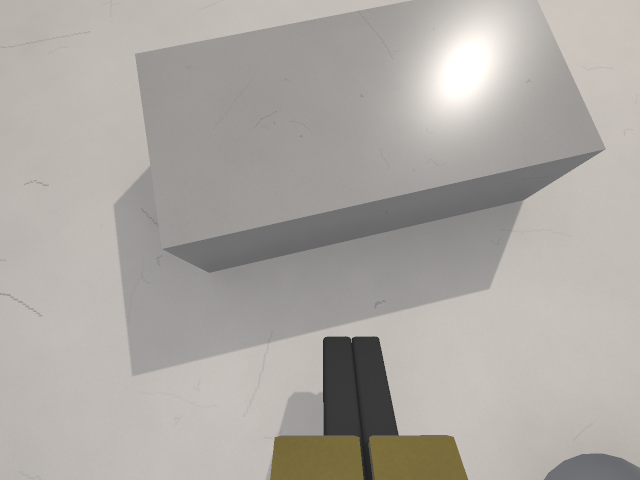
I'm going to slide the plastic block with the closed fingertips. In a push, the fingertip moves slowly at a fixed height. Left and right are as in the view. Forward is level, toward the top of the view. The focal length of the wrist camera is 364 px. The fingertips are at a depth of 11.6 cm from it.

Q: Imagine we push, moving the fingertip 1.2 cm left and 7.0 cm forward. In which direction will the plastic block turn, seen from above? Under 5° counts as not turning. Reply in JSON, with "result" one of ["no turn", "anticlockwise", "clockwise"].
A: {"result": "clockwise"}

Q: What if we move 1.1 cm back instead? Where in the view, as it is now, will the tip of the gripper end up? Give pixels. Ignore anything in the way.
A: [350, 392]
